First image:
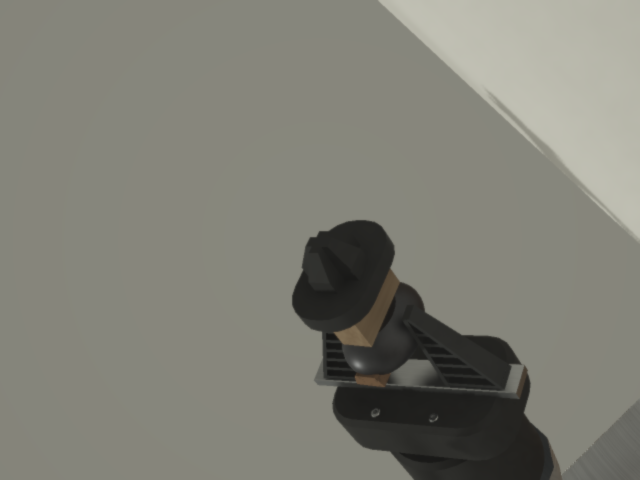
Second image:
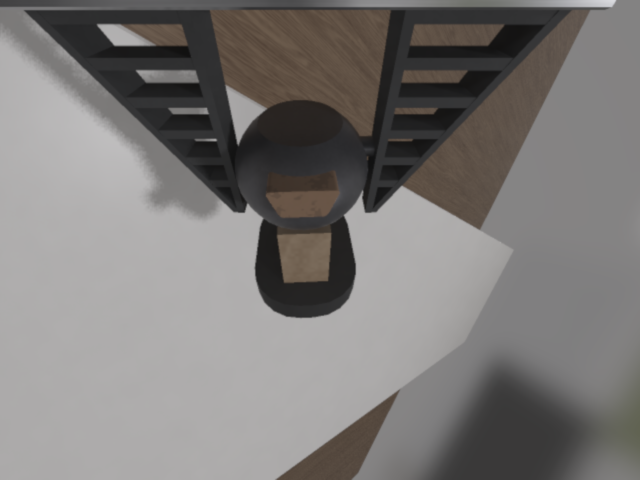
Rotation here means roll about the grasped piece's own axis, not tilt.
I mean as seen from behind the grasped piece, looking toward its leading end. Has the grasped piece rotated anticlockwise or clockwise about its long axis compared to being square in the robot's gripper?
Anticlockwise

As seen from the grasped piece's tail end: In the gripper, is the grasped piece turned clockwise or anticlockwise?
Anticlockwise

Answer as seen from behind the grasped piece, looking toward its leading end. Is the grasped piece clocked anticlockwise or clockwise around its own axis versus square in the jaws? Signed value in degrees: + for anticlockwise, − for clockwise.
3
